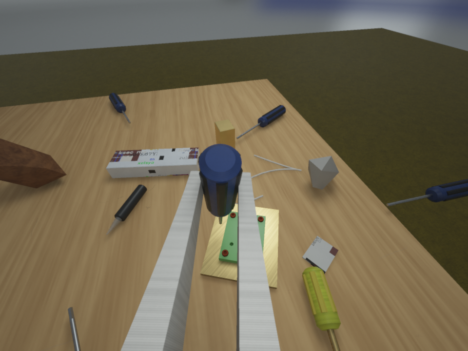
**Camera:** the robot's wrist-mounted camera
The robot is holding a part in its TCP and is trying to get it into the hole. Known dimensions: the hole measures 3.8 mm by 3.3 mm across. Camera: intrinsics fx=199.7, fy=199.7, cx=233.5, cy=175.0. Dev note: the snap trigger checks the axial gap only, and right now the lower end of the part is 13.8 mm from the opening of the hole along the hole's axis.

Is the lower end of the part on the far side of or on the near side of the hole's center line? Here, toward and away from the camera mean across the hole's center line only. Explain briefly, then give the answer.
Leading end at (220, 222), hole at (231, 244)
Gap along the axis ≈ 13.8 mm
Pushed straight in, it lands at (221, 229)
Its miss has a component of 15.5 px to the far side
Scale that way ≈ 0.88 px/mm
Offset = 15.5 / 0.88 = 17.6 mm
Answer: far side

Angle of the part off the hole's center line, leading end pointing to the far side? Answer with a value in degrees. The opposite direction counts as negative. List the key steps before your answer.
If it were straight, the part would be seen about 31° from end-on
It's seen about 11° from end-on
Its rear end leans 31 - 11 = 20° to the near side, so its leading end points to the far side
Answer: 20

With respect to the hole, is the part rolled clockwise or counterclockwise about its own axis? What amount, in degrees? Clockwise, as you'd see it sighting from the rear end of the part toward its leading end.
Hard to tell from this view: somewhere between 44 degrees clockwise and 28 degrees counterclockwise. A closer look or another angle would help.

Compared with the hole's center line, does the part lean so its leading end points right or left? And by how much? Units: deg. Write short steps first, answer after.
Leading end at (220, 222)
50 mm back along its center line: (220, 210)
If it were straight, that would be at (217, 192)
The difference has a component of 2.2 px right
At about 1.2 px/mm, that's 2.2 / 1.2 = 1.8 mm
Its rear end leans asin(1.8 / 50) = 2° that way, so its leading end points left
Answer: 2 degrees left
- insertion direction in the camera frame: [0.01, 0.69, 0.72]
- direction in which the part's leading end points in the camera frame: [-0.06, 0.42, 0.91]
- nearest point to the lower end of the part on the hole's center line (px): (231, 237)
